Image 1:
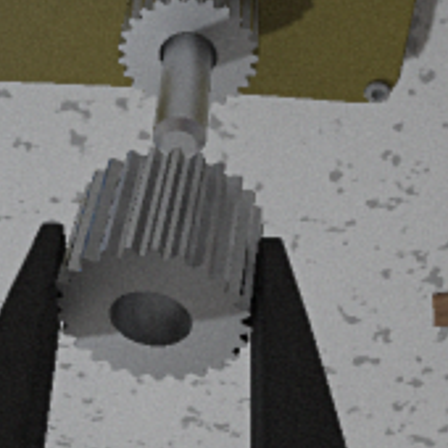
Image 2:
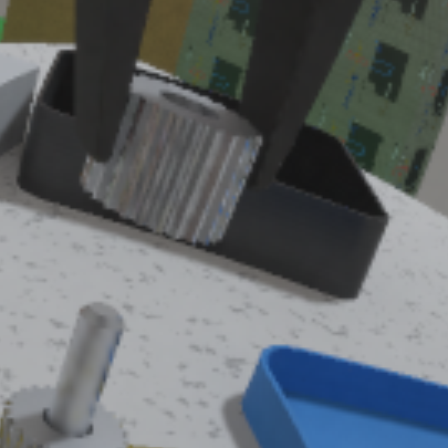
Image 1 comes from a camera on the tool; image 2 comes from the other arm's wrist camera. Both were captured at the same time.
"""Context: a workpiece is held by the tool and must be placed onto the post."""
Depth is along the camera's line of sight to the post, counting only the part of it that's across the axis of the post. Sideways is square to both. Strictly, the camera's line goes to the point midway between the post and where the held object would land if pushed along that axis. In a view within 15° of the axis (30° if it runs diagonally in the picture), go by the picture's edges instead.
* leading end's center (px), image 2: (151, 206)
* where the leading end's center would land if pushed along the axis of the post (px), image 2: (113, 327)
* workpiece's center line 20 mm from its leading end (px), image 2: (185, 118)
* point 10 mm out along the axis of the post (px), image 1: (175, 177)

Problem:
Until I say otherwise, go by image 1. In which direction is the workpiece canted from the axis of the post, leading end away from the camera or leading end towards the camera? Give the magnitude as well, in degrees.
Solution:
away, 1°

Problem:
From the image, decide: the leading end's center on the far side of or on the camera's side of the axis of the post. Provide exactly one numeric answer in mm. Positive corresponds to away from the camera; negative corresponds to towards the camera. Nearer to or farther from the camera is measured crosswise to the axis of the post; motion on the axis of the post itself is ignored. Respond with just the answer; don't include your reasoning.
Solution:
-8.3

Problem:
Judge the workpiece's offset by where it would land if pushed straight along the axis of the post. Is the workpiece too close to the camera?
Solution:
Yes.
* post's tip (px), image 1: (178, 144)
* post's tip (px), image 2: (104, 309)

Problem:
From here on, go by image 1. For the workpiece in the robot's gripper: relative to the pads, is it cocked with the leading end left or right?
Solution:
right

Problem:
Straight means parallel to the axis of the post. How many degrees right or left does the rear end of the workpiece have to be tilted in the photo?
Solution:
4° right.

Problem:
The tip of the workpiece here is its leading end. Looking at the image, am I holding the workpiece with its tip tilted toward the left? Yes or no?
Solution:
No
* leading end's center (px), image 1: (172, 217)
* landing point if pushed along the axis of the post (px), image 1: (183, 111)
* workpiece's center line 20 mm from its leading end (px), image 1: (153, 304)
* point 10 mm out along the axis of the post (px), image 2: (117, 270)
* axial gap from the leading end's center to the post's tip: 29.3 mm
